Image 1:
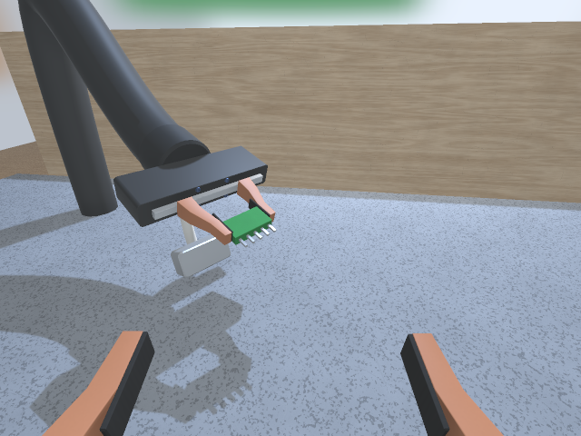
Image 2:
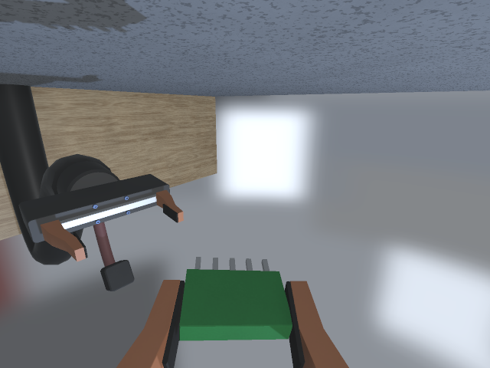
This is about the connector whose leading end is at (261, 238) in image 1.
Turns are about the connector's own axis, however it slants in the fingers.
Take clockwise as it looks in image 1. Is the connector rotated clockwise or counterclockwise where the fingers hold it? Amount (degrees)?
Counterclockwise, 6 degrees
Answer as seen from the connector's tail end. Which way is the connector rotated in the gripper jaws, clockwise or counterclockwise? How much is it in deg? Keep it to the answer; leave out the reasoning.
Clockwise, 6 degrees
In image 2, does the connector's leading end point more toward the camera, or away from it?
Away
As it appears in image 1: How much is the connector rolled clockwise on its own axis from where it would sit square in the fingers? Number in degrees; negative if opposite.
-6
